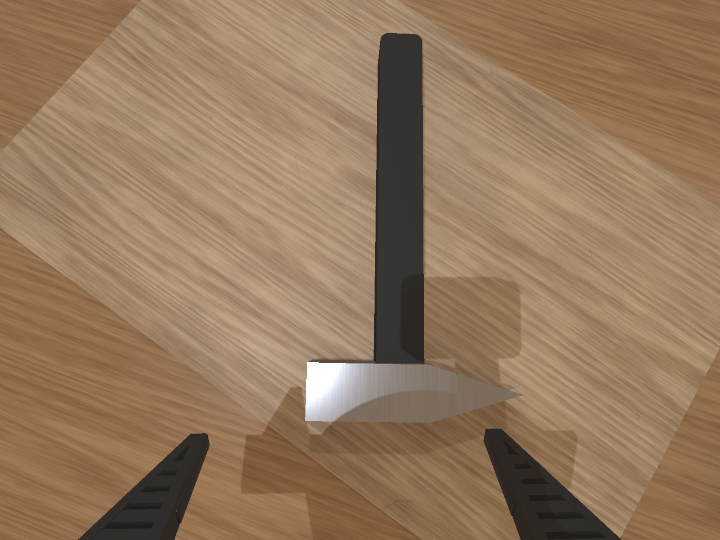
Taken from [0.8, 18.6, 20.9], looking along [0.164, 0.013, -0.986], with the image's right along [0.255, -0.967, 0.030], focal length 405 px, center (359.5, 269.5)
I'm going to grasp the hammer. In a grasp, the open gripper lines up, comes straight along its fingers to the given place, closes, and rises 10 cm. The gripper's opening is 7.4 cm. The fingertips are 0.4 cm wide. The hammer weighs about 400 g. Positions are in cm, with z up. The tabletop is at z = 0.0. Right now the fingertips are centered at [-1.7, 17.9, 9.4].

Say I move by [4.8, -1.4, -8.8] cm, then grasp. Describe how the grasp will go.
It's held firmly, and lifts cleanly.
